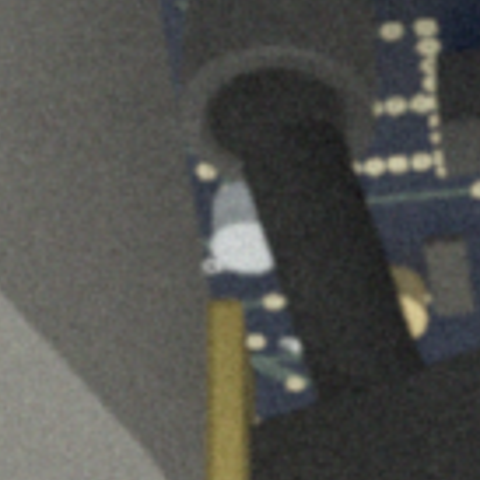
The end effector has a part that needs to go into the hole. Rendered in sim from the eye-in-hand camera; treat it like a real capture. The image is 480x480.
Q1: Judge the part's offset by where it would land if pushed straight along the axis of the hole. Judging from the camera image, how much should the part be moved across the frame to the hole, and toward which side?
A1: 1.3 mm toward the left
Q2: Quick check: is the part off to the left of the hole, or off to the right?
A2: It's off to the right.
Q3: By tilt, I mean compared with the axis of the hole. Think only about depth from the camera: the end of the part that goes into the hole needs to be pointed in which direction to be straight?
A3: Away from the camera
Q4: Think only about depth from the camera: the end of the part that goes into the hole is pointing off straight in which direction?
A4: Toward the camera
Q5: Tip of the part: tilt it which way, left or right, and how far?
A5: 17° to the right
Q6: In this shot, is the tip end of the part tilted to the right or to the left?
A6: It's tilted to the left.
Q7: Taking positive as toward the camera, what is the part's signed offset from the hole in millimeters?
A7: +0.9 mm
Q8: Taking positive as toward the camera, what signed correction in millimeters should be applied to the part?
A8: -0.9 mm
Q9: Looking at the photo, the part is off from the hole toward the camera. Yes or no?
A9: Yes
